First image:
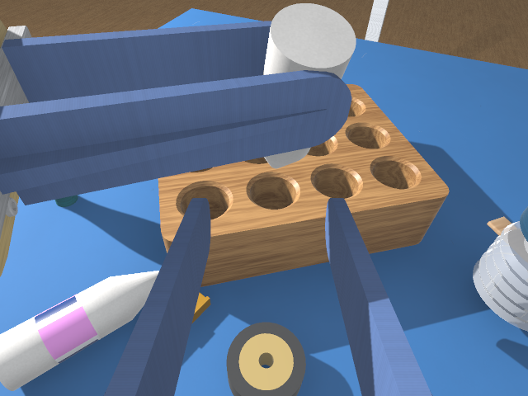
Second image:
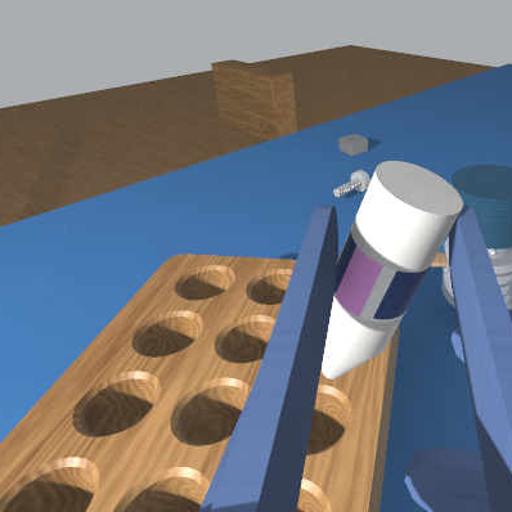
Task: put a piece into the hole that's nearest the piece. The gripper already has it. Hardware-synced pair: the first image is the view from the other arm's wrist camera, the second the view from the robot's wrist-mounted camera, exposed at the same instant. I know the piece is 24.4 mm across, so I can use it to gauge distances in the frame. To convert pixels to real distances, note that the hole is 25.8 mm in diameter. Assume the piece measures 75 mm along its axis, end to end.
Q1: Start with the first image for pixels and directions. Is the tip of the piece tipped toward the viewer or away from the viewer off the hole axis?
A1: Away
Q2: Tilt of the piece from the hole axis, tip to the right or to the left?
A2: Left
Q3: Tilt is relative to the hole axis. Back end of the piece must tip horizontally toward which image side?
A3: Left
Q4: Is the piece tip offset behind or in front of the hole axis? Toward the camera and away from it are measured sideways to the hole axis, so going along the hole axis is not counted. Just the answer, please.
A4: In front
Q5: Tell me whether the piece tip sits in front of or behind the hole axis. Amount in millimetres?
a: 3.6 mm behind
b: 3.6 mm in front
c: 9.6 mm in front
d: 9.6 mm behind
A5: c
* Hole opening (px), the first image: (273, 189)
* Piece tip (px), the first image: (275, 162)
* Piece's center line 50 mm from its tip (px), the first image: (296, 93)
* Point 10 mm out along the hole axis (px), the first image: (274, 176)
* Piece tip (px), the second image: (330, 371)
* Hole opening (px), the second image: (312, 417)
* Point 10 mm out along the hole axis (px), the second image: (310, 398)
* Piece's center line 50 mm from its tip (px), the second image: (385, 258)
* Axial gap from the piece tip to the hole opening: 27.1 mm
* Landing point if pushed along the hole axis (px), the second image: (335, 425)
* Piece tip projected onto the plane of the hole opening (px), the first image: (272, 202)
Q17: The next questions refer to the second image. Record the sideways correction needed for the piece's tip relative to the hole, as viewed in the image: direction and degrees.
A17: Right, 21°
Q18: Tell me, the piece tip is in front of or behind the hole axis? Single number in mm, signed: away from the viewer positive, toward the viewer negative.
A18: -5.4
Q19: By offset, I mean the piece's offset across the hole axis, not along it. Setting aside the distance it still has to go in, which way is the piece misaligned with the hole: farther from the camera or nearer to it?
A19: Nearer
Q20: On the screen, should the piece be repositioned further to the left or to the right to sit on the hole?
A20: It should be repositioned further to the left.
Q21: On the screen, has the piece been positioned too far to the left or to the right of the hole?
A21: It has been positioned too far to the right.
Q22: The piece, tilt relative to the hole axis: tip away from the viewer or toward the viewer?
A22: Away
